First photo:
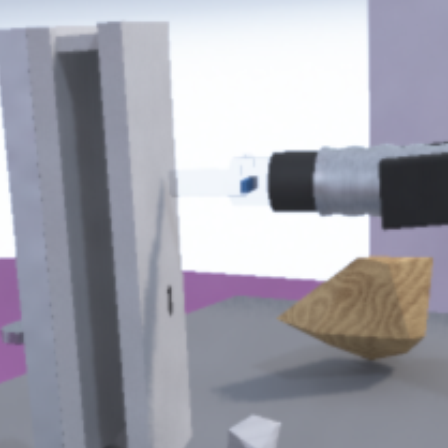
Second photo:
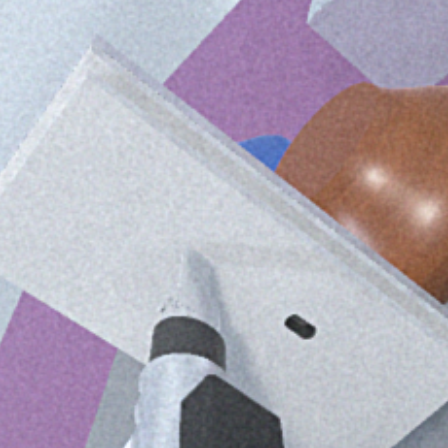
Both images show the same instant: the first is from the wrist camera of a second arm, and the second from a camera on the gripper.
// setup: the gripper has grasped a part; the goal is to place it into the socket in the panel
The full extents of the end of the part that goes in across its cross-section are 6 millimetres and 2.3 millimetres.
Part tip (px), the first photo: [170, 182]
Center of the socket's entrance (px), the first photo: [170, 300]
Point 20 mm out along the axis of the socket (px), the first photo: [254, 299]
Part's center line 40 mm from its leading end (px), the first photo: [343, 181]
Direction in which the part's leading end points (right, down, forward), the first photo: [-0.92, -0.08, 0.40]
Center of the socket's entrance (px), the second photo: [300, 327]
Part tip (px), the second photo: [196, 257]
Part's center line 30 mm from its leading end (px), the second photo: [187, 364]
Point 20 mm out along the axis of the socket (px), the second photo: [315, 386]
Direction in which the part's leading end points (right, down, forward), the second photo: [0.05, -0.70, 0.71]
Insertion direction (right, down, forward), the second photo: [-0.04, -0.61, 0.79]
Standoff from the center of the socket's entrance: 2 mm
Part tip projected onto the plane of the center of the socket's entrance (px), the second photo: [196, 252]
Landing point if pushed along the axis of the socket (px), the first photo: [163, 182]
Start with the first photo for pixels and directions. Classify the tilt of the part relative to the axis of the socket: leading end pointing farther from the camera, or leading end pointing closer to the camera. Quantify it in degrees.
Farther, 9°
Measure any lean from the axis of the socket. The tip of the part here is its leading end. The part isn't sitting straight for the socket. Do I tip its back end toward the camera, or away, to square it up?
Away
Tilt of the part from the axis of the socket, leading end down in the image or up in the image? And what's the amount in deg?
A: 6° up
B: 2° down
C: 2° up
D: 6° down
C
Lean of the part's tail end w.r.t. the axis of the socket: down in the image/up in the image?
Down
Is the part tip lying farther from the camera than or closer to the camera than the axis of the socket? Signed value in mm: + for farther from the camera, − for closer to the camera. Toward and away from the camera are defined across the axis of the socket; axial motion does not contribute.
-4
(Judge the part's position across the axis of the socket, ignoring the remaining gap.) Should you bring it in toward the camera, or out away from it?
Out away from it
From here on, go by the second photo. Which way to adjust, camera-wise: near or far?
Far.
